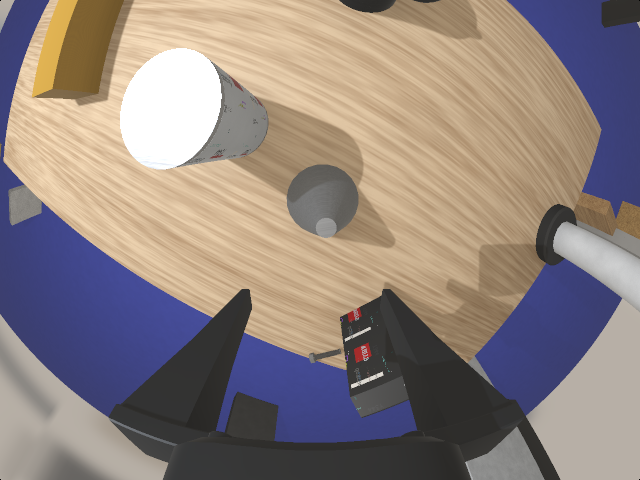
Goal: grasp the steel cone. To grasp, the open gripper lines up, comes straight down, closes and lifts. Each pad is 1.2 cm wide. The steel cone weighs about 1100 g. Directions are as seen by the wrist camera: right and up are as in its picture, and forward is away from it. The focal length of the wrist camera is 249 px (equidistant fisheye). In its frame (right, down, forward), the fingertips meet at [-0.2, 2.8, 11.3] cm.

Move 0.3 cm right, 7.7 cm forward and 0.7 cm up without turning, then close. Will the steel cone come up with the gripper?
No

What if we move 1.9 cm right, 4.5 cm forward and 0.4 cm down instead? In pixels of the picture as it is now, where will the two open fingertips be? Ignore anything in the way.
[298, 289] and [392, 288]

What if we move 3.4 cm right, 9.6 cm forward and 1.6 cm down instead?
[321, 290] and [391, 289]

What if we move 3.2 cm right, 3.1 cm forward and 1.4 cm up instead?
[319, 263] and [419, 262]

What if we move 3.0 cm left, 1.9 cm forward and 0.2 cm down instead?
[211, 291] and [318, 294]

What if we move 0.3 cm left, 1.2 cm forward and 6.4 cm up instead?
[252, 170] and [369, 170]

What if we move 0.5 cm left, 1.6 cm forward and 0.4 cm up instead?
[250, 284] and [365, 285]

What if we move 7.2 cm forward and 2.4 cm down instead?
[277, 306] and [357, 306]

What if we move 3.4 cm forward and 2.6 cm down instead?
[267, 325] and [366, 325]
